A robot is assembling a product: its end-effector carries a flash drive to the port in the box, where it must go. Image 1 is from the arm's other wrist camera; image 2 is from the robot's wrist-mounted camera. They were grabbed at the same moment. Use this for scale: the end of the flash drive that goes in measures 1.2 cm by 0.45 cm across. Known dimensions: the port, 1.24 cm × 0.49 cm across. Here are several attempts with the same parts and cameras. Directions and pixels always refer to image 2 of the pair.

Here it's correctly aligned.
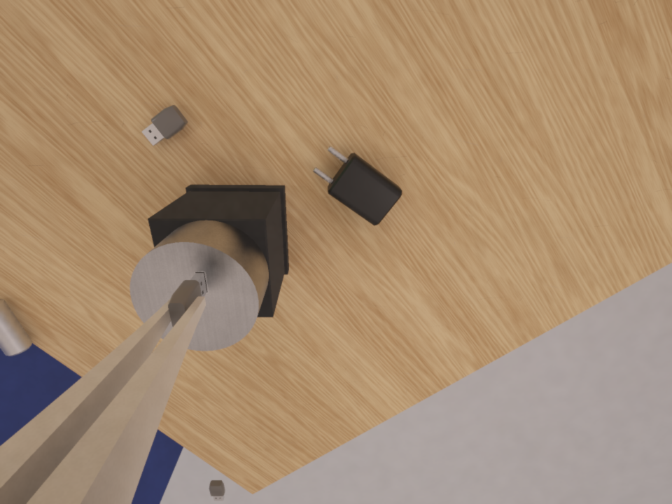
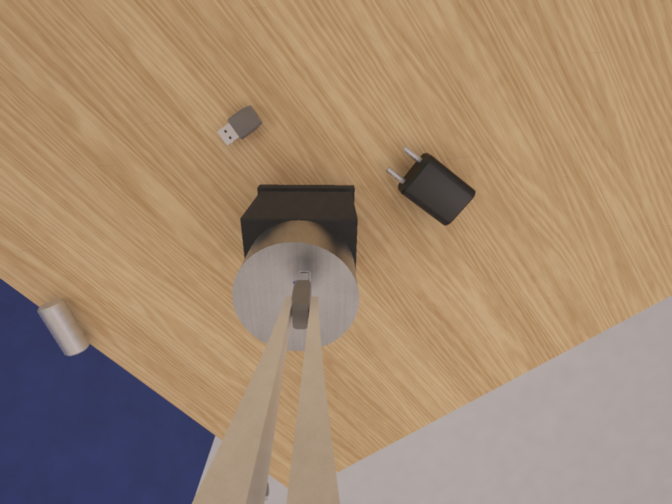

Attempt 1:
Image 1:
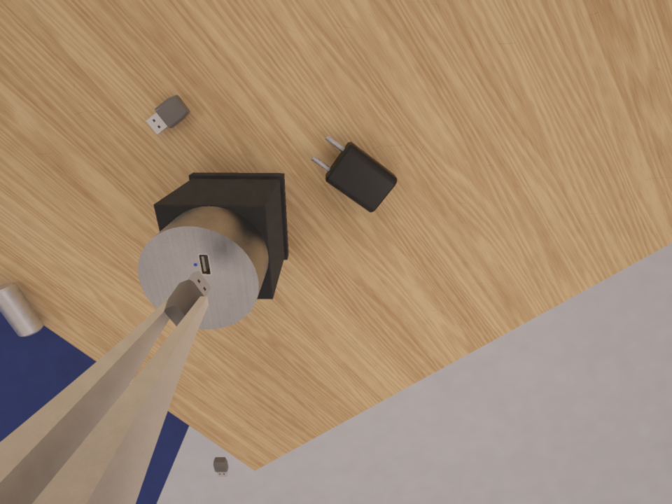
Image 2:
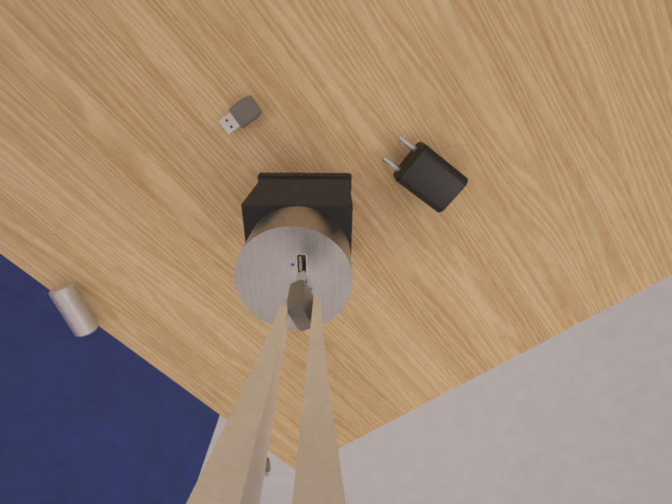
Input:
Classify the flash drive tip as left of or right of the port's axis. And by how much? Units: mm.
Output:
right, 3.4 mm

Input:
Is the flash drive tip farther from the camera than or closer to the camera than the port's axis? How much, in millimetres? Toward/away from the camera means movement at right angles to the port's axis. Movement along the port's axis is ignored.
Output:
farther, 1.0 mm

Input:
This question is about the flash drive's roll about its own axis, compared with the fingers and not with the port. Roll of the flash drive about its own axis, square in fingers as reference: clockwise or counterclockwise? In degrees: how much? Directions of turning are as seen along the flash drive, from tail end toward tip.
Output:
counterclockwise, 24°

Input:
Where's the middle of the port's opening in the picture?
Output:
(301, 264)

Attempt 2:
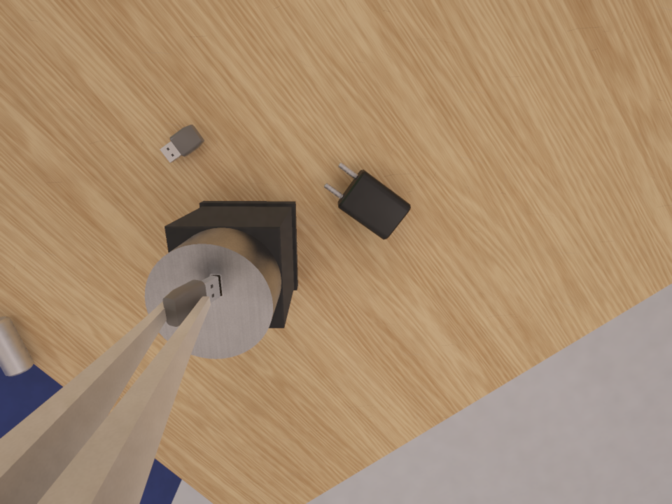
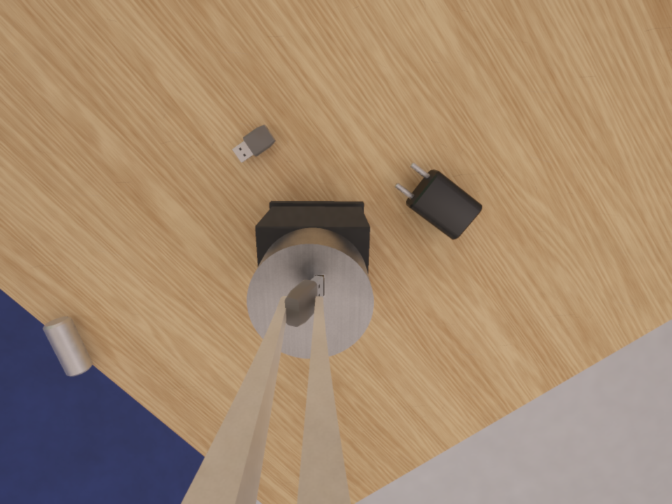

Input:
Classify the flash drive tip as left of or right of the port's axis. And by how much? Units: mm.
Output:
0.0 mm

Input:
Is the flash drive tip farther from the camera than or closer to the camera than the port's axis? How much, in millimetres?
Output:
closer, 0.1 mm

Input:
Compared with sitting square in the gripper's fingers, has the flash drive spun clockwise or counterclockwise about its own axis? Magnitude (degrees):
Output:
0°

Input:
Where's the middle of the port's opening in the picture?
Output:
(319, 285)

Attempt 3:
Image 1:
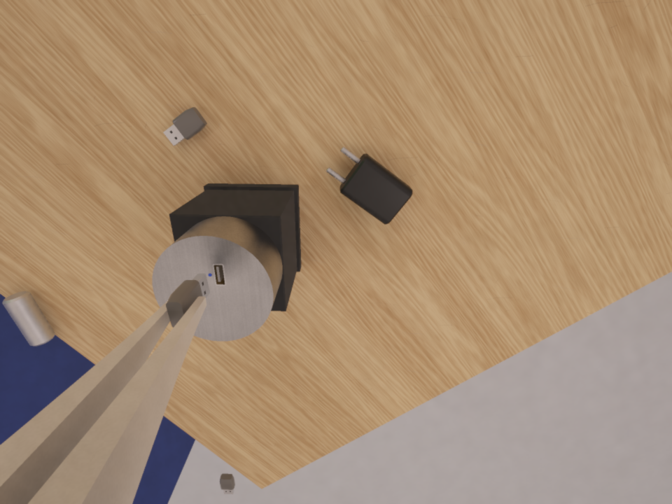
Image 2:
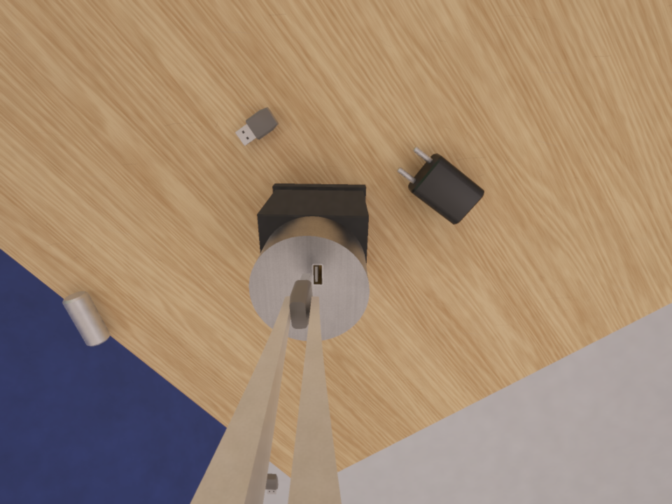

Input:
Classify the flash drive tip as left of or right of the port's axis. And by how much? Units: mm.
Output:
left, 4.9 mm

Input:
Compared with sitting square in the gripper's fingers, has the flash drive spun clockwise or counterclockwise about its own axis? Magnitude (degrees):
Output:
counterclockwise, 4°

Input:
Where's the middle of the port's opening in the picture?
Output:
(317, 274)
